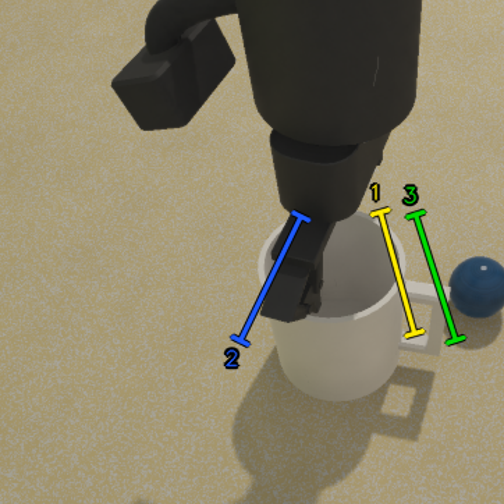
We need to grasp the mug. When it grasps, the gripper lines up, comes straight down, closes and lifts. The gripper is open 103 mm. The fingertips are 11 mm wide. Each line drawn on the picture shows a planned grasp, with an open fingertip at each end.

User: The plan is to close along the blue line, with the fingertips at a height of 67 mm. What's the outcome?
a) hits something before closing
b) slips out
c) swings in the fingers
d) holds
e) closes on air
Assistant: b
